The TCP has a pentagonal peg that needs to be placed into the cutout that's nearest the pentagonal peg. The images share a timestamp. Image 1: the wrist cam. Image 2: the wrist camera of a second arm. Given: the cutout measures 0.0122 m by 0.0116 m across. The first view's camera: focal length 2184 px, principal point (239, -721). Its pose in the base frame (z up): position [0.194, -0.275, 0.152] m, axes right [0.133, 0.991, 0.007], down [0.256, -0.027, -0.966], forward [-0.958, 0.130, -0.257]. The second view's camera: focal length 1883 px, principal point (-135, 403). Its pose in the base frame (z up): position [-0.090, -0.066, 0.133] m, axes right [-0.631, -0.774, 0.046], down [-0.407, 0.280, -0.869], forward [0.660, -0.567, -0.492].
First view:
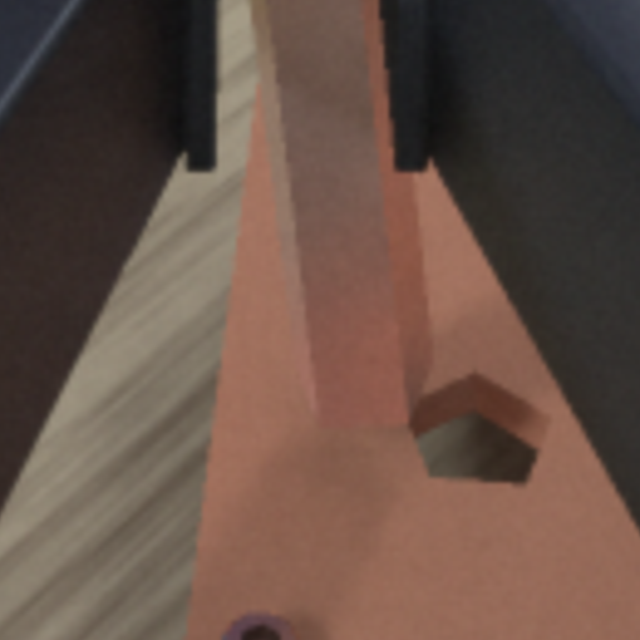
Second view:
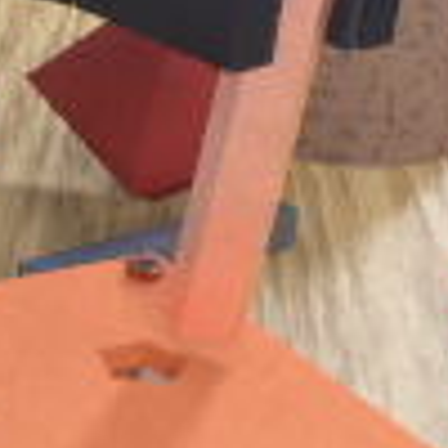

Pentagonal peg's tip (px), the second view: (203, 325)
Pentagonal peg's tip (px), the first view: (364, 381)
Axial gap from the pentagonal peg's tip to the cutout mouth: 4 mm

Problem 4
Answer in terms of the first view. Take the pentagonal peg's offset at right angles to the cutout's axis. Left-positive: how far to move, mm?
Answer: -9 mm

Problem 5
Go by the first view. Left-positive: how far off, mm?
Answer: 9 mm
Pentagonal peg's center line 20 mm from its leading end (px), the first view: (339, 165)
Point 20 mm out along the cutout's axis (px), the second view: (161, 222)
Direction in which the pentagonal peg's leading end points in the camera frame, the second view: [-0.15, 0.89, 0.44]

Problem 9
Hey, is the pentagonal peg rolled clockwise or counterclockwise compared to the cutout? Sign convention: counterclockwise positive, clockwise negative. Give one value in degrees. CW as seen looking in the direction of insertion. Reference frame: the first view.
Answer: +1.5
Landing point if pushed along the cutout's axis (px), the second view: (199, 350)
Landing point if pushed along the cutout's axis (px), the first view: (363, 421)
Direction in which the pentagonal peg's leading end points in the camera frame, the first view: [0.11, 0.96, 0.24]
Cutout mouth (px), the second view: (142, 362)

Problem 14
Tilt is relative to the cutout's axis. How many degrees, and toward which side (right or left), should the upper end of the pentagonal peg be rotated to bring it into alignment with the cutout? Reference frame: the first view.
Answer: 6.9° to the right

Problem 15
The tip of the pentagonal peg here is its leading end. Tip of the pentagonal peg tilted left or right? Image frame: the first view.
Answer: Right
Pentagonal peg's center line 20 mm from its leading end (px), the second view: (240, 183)
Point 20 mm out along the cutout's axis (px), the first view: (486, 216)
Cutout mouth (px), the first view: (476, 430)
